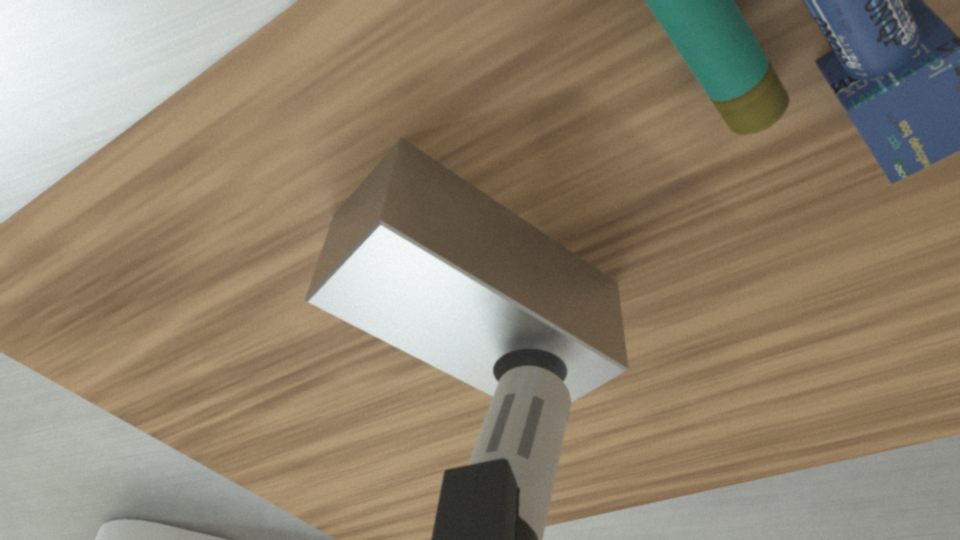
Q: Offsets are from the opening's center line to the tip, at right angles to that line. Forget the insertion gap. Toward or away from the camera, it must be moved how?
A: Away from the camera

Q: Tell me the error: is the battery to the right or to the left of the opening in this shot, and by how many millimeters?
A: To the right, 1.0 millimeters

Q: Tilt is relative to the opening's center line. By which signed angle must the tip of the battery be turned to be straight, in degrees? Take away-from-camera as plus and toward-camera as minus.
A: -17°

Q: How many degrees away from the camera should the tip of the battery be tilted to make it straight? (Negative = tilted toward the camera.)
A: -17°

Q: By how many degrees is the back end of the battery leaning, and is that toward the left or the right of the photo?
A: 10°, toward the left.

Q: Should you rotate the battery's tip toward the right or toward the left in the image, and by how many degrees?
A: Toward the left, 10°

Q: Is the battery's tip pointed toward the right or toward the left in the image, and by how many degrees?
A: Toward the right, 10°
